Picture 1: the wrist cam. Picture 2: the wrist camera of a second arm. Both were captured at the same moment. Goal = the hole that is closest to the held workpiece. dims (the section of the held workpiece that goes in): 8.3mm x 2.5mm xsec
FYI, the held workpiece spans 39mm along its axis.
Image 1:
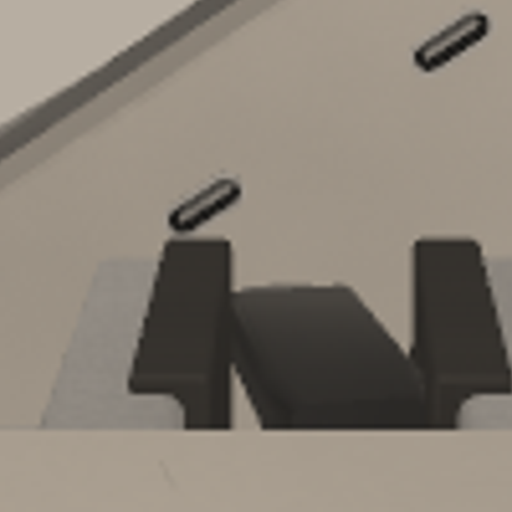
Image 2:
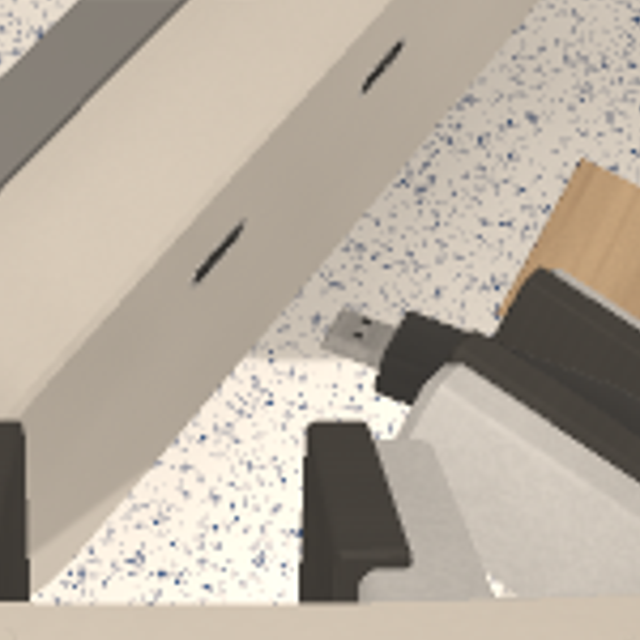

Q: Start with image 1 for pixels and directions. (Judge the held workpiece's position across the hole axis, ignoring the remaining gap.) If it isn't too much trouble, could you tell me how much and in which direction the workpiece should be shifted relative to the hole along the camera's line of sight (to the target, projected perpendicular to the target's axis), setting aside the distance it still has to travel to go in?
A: 3.4 mm toward the camera
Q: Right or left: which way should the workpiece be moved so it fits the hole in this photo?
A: left
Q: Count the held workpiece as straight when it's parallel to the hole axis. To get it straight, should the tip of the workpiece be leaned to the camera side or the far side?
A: Lean it 11° to the camera side.
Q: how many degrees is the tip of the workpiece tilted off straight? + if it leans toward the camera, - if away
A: -11°
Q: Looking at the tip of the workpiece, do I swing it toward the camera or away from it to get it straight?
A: Toward
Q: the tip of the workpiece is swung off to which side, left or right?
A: left
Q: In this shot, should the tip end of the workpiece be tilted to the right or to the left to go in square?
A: It should be tilted to the right.
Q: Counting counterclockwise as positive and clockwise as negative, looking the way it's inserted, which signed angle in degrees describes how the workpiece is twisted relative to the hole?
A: -35°
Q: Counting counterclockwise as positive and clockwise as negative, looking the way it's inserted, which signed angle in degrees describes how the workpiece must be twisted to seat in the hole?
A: 35°
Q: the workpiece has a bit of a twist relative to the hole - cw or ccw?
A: cw
